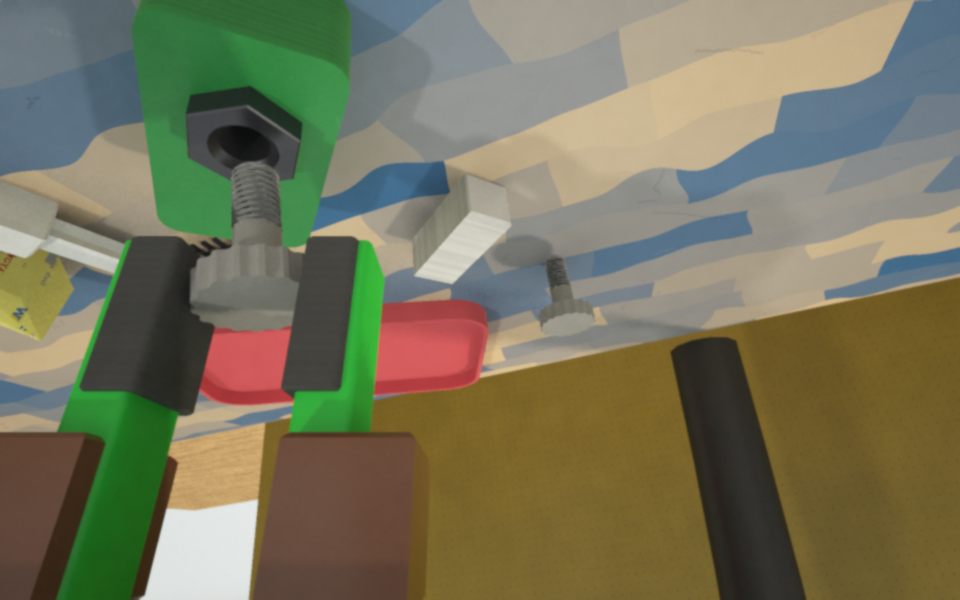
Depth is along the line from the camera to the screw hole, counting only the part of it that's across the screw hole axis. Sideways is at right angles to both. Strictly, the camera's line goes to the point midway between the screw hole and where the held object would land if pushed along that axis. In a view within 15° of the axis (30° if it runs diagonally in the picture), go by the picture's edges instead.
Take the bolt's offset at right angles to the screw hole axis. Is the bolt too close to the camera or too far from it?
Too close
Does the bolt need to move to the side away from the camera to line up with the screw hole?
Yes
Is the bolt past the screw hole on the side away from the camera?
No
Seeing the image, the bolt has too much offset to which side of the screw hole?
The right
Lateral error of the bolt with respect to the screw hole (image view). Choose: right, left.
Right
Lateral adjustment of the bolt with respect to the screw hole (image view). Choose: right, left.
Left
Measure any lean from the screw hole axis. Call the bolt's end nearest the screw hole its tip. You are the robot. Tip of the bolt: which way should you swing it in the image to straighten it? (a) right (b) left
a
